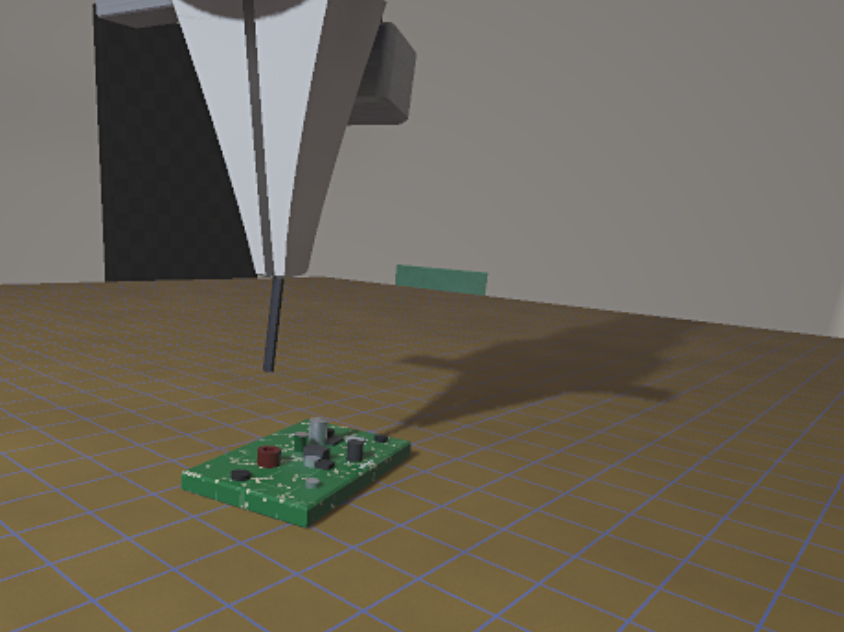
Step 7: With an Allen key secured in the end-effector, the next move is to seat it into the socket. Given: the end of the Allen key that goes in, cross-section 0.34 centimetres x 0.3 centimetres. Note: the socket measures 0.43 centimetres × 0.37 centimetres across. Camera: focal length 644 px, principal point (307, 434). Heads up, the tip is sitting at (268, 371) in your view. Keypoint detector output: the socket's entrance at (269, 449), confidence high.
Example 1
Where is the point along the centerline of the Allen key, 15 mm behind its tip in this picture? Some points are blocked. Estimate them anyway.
(273, 323)
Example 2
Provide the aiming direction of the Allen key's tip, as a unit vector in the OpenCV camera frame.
[-0.12, 0.97, 0.20]
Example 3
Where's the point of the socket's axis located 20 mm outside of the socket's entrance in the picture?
(271, 389)
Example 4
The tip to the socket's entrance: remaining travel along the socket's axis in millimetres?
26 mm
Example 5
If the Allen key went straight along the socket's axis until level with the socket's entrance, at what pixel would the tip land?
(265, 451)
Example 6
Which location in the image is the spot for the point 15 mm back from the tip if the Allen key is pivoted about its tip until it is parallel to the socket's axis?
(269, 323)
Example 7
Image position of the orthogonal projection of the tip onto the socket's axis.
(271, 370)
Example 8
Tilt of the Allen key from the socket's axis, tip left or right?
Left
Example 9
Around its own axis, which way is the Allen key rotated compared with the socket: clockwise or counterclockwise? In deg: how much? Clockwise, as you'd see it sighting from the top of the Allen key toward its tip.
Can't tell exactly from this view: probably between 43.0 degrees clockwise and 34.0 degrees counterclockwise. I'd look again from closer, or from another side.
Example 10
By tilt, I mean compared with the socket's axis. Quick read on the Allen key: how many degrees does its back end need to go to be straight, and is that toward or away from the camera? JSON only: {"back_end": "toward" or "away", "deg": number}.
{"back_end": "toward", "deg": 6.0}
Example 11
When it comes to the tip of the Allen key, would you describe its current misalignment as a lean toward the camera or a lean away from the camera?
Toward
